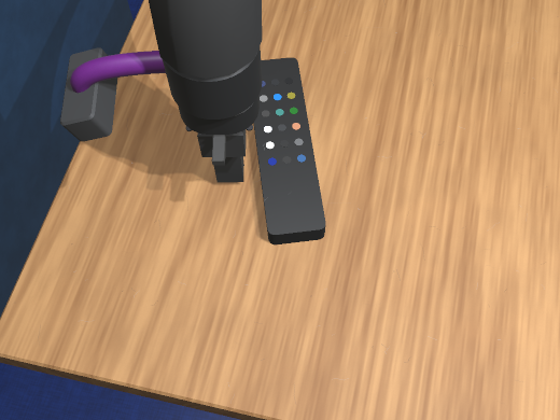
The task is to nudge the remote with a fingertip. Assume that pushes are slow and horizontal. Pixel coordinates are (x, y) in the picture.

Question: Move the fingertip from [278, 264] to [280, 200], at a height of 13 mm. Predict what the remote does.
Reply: It slides along with almost no turn.

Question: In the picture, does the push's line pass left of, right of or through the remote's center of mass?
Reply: Through it

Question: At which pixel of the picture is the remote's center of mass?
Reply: [283, 145]
